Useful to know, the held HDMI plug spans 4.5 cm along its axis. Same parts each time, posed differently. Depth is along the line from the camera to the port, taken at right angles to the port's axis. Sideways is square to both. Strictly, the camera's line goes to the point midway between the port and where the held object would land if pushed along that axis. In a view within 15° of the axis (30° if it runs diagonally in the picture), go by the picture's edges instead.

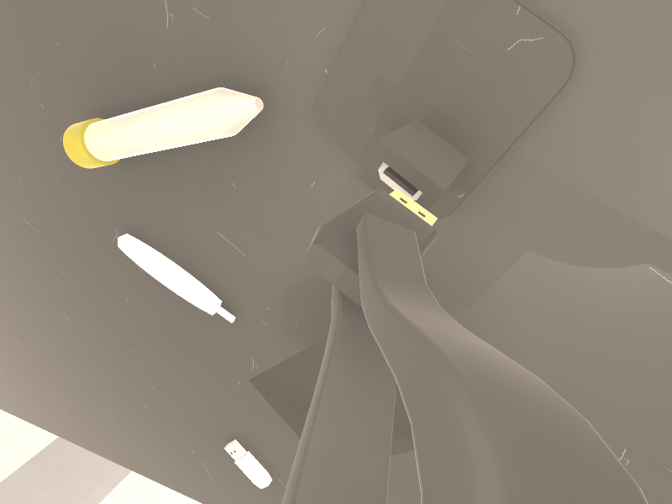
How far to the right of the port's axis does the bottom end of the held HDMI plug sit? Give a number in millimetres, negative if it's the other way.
6.3
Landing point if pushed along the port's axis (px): (417, 204)
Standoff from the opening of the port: 3.9 mm

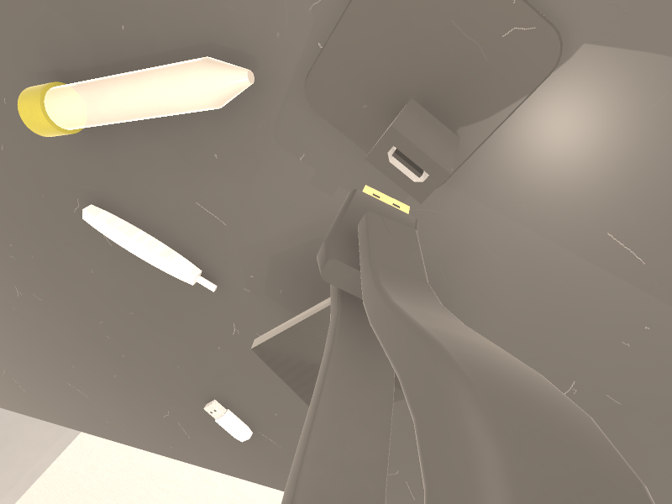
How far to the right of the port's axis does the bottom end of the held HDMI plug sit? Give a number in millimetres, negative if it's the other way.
-0.9
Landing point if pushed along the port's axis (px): (396, 179)
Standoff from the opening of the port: 16.7 mm

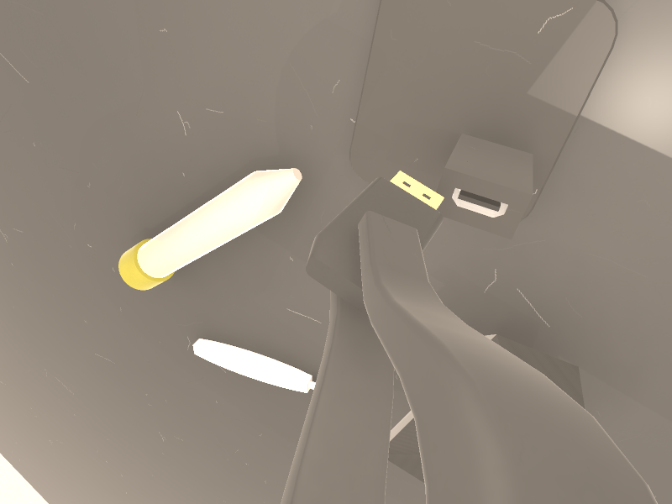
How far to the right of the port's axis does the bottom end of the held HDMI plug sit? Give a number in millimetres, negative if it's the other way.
-16.1
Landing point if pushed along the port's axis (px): (420, 187)
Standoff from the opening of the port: 1.8 mm

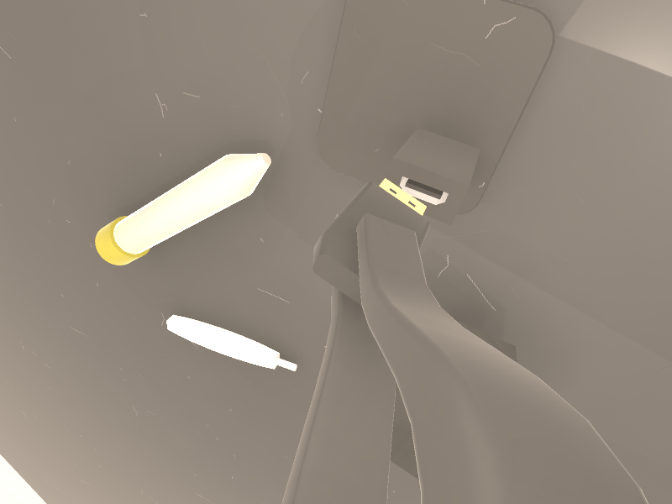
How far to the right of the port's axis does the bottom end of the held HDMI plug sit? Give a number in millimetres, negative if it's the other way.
-4.3
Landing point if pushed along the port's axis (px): (408, 186)
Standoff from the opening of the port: 8.8 mm

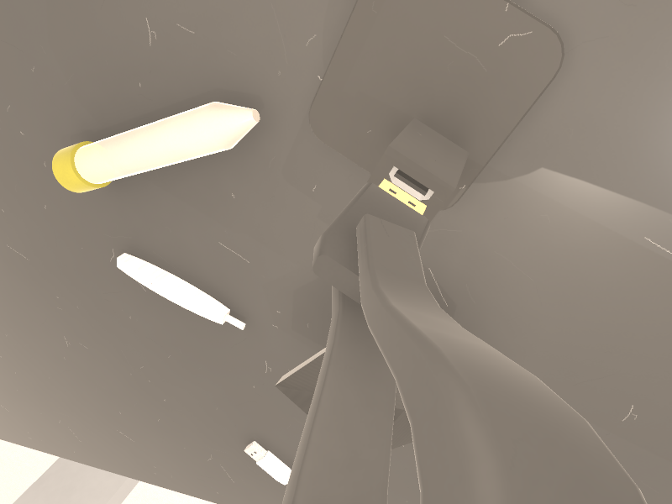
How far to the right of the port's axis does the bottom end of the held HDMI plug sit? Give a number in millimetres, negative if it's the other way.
0.0
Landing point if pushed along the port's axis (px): (409, 185)
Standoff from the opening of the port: 10.1 mm

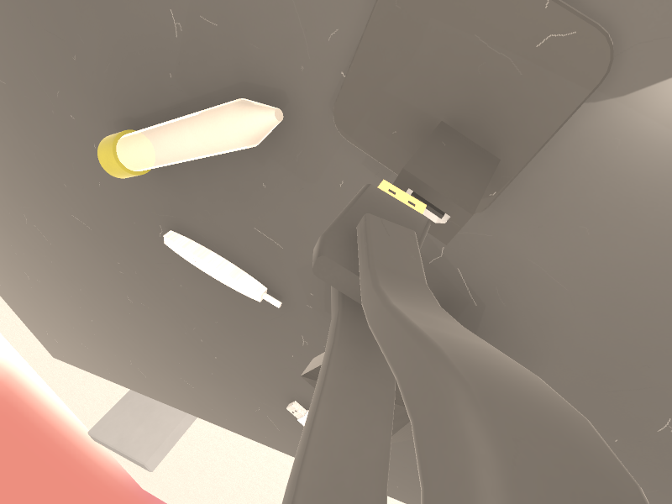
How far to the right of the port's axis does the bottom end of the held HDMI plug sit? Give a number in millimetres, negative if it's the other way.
-7.1
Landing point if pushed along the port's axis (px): (405, 192)
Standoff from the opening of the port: 3.3 mm

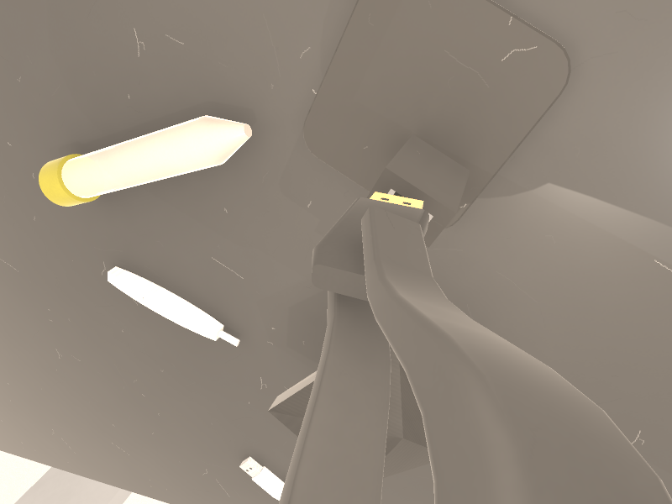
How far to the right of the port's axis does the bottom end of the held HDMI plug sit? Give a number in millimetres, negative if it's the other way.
-3.1
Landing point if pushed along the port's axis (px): (398, 202)
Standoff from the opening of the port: 0.3 mm

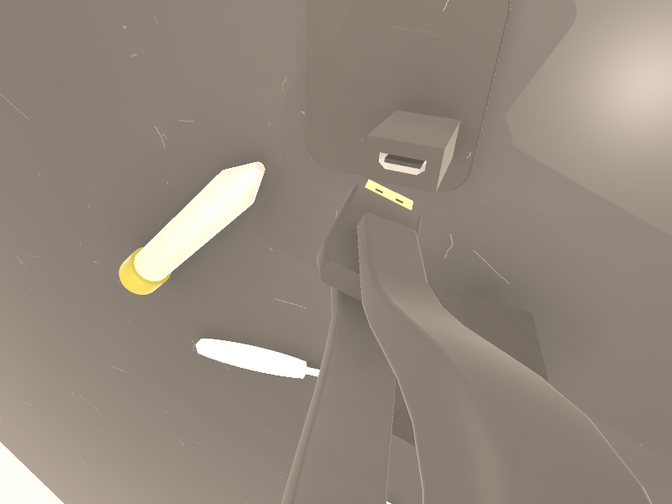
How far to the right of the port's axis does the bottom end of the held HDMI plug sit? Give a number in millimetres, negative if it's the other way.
-0.5
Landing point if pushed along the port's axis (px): (398, 180)
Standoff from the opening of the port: 12.7 mm
